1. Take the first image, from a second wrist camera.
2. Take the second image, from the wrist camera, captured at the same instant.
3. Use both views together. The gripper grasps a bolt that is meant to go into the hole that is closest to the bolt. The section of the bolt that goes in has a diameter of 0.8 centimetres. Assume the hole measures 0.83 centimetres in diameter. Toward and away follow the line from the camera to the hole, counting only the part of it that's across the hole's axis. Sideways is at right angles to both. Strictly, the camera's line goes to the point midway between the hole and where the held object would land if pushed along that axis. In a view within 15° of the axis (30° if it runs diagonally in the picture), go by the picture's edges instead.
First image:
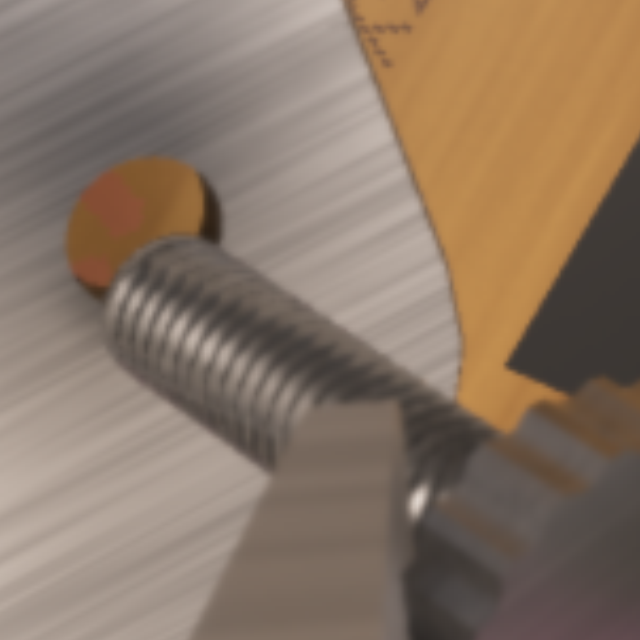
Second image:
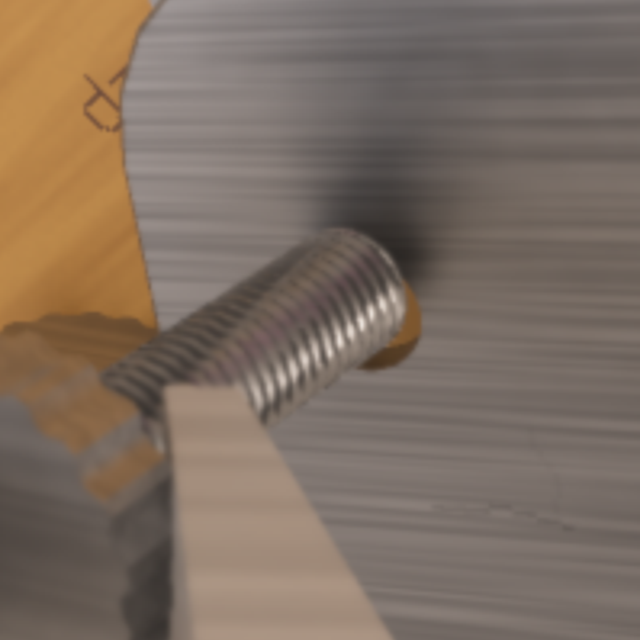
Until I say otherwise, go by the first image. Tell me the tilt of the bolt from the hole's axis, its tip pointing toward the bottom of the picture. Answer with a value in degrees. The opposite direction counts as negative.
-3

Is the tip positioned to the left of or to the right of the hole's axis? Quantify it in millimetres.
0.1 mm right

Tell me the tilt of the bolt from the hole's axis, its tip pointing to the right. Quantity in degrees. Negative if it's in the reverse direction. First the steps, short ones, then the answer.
Tip at [163, 303]
30 mm back along its center line: [535, 558]
If it were straight, that would be at [390, 572]
The difference has a component of 157.5 px to the right
At about 21.61 px/mm, that's 157.5 / 21.61 = 7.3 mm
Its rear end leans asin(7.3 / 30) = 14° that way, so its tip points to the left
=> -14

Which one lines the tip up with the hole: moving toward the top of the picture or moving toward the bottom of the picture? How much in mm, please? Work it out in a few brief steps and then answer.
Tip at [163, 303], hole at [145, 234]
Gap along the axis ≈ 2.0 mm
Pushed straight in, it lands at [150, 288]
Its miss has a component of 54.1 px toward the bottom of the picture
Scale that way ≈ 18.12 px/mm
Offset = 54.1 / 18.12 = 3.0 mm
=> 3.0 mm up
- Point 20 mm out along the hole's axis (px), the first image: [286, 396]
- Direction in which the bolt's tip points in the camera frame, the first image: [-0.61, -0.44, 0.66]
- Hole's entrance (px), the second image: [356, 312]
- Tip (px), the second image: [353, 286]
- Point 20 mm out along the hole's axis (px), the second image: [252, 489]
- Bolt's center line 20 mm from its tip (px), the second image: [169, 413]
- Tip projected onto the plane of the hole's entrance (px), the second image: [362, 271]
